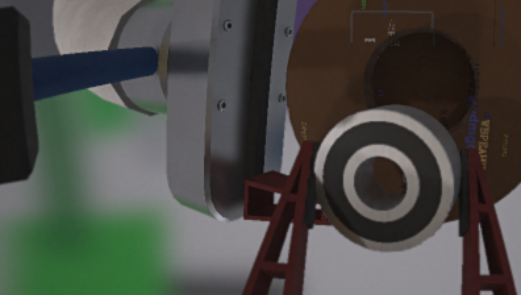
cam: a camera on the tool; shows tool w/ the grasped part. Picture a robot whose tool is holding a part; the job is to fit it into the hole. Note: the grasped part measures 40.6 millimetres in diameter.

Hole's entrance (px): (420, 85)
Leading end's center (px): (396, 170)
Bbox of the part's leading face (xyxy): [336, 105, 461, 232]
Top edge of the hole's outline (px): (420, 27)
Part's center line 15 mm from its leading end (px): (381, 182)
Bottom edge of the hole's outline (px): (418, 143)
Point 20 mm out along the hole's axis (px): (415, 88)
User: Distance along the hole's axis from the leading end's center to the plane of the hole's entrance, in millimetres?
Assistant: Can't tell exactly from nearly end-on: roughly 12 to 28 mm. A look from the side would settle it.
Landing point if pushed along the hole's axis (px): (404, 155)
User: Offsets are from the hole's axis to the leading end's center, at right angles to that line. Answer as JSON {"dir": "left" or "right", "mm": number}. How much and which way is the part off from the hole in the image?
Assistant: {"dir": "left", "mm": 4.9}
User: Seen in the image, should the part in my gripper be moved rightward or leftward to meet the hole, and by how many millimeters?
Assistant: Rightward, 4.9 mm
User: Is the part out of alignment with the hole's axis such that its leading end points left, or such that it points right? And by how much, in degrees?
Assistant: Right, 8 degrees
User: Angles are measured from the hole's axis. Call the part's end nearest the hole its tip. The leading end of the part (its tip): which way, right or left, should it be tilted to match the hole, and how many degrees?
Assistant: Left, 8°
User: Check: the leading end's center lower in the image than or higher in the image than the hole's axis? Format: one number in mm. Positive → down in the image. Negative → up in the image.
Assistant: +25.3
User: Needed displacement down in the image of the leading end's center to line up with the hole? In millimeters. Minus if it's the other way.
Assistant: -25.3
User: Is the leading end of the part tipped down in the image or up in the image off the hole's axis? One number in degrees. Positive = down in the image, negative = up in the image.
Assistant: 0
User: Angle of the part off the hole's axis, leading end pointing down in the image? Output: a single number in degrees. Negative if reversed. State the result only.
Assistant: 0
